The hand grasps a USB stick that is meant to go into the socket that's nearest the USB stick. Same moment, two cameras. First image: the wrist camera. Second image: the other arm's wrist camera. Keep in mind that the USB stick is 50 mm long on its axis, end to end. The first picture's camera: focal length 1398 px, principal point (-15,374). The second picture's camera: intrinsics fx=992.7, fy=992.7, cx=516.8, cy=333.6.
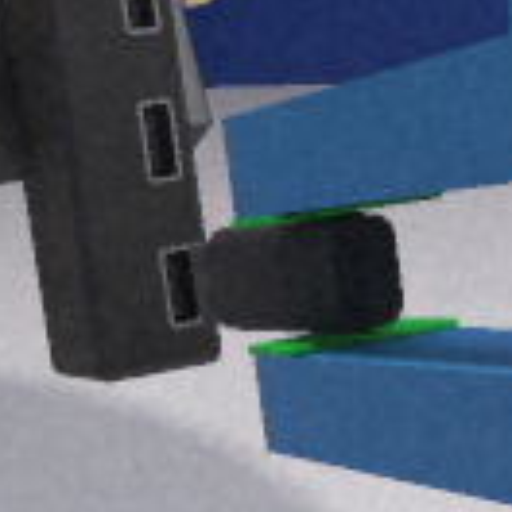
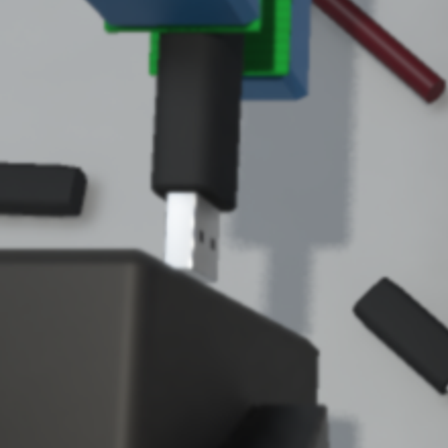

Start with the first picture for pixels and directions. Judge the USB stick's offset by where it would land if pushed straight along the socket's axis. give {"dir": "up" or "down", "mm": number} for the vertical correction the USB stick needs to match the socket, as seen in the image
{"dir": "down", "mm": 1.2}
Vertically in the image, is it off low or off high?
High
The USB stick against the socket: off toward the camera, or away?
away
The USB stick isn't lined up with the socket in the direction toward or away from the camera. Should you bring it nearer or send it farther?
Nearer
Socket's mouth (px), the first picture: (181,286)
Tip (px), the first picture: (206,278)
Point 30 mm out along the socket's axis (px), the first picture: (262,284)
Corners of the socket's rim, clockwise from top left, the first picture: (163,253), (189,248), (199,319), (174,324)
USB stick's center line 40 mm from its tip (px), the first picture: (328,273)
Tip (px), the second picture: (191,276)
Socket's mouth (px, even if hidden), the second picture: (197,329)
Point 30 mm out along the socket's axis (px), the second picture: (205,144)
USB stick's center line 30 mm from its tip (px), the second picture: (200,92)
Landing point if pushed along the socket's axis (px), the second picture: (188,328)
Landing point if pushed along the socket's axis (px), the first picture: (185,279)
